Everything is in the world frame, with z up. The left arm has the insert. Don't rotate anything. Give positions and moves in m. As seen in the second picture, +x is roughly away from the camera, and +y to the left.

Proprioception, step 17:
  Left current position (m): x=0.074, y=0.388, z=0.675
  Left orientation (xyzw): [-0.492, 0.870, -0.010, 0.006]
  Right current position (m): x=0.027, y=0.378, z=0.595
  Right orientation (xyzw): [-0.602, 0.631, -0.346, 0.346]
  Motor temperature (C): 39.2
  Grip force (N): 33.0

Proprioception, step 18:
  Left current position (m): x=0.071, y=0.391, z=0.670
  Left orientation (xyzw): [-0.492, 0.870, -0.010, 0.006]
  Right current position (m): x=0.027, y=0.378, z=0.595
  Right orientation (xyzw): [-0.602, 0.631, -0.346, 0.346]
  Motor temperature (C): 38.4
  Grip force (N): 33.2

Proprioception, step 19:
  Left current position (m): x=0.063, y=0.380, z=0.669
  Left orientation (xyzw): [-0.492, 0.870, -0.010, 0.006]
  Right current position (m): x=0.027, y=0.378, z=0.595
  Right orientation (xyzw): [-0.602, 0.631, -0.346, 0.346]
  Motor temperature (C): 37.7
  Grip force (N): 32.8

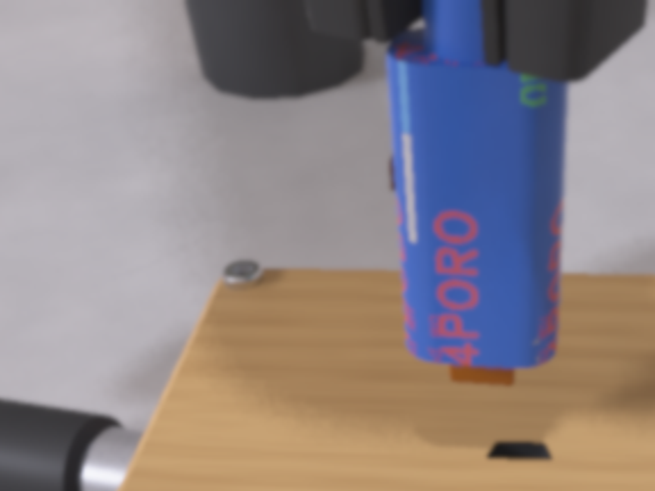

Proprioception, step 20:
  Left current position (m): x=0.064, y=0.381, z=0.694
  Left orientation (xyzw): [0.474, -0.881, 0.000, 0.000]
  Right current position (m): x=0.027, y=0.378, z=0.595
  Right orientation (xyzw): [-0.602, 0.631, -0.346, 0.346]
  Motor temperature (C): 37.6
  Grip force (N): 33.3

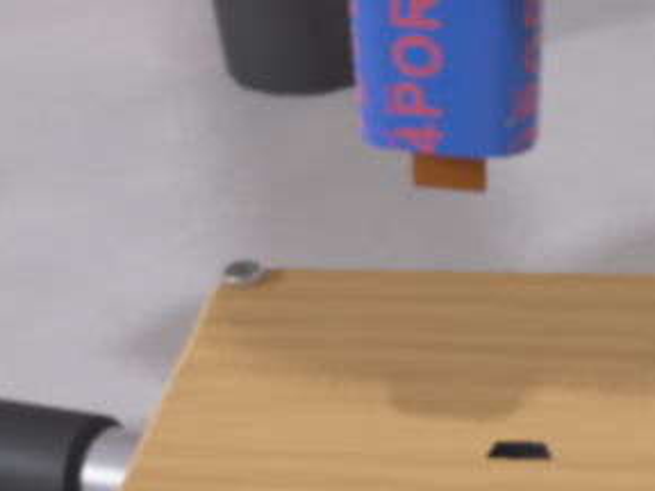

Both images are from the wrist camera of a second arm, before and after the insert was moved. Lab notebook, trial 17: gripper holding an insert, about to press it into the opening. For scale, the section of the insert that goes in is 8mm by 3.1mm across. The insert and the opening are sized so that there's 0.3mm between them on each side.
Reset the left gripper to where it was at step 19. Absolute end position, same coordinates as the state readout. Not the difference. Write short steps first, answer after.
Now at x=0.064, y=0.381, z=0.694
Move by x=-0.001, y=-0.001, z=-0.025
x: 0.064 - 0.001 = 0.063
y: 0.381 - 0.001 = 0.380
z: 0.694 - 0.025 = 0.669
Answer: x=0.063, y=0.380, z=0.669
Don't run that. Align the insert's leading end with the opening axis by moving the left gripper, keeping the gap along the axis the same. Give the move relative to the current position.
x=-0.002, y=-0.006, z=0.000
